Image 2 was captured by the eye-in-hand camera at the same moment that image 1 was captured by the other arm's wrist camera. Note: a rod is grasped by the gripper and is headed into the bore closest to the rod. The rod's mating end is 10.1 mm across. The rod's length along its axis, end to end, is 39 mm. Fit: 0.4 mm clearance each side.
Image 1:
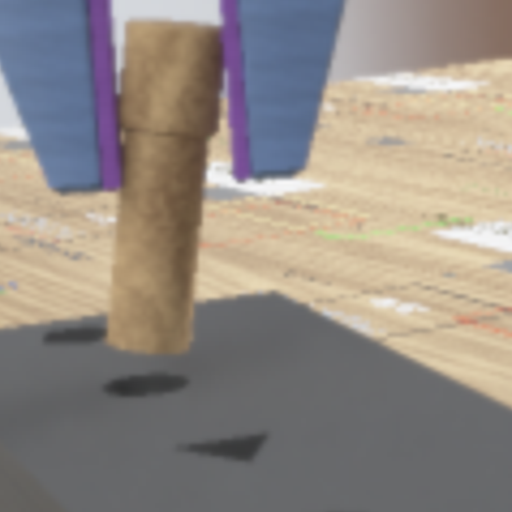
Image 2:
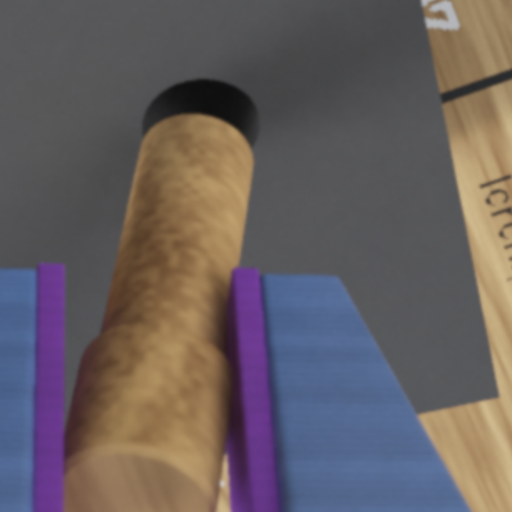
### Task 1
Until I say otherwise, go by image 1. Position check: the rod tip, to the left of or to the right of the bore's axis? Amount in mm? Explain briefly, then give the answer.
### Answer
Tip at [147, 345], bore at [145, 385]
Gap along the axis ≈ 5.0 mm
Pushed straight in, it lands at [151, 385]
Its miss has a component of 5.7 px right
Scale that way ≈ 8.29 px/mm
Offset = 5.7 / 8.29 = 0.7 mm
So: right, 0.7 mm
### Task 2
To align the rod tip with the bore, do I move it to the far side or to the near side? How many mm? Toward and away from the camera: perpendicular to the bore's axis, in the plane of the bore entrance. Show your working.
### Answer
Image 1: tip at [147, 345], bore at [145, 385]
Image 2: tip at [196, 158], bore at [201, 127]
Let g be the gap along the axis, d the offset away from image 1's camera, and s the offset to the right in image 1
s ≈ 0.7 mm
In image 1 it looks 4.8 mm out along the axis: 0.97 g + 0.24 d = 4.8
In image 2 it looks 2.8 mm out along the axis: 0.61 g + 0.79 d - 0.08 s = 2.8
Solving: g = 5.0 mm, d = -0.3 mm
So: far side, 0.3 mm
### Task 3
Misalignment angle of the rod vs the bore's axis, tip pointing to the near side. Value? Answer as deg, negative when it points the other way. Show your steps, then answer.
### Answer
If it were straight, the rod would be seen about 77° from end-on
It's seen about 79° from end-on
Its back end leans 79 - 77 = 2° to the far side, so its tip points to the near side
So: 2
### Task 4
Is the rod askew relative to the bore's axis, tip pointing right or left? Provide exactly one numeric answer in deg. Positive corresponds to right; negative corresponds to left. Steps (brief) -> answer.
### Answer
Tip at [147, 345]
30 mm back along its center line: [170, 99]
If it were straight, that would be at [127, 100]
The difference has a component of 43.2 px right
At about 8.46 px/mm, that's 43.2 / 8.46 = 5.1 mm
Its back end leans asin(5.1 / 30) = 10° that way, so its tip points left
So: -10
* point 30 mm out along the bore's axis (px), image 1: [124, 141]
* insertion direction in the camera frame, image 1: [0.09, 0.98, 0.16]
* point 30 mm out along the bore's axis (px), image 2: [222, 360]
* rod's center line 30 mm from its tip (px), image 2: [150, 410]
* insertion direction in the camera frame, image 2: [-0.06, -0.65, 0.75]
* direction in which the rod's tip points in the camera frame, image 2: [0.11, -0.67, 0.73]
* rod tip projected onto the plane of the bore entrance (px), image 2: [193, 124]
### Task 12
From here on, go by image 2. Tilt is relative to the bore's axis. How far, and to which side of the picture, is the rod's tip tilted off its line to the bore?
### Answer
10° to the right
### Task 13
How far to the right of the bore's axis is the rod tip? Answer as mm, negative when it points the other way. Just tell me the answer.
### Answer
-0.7
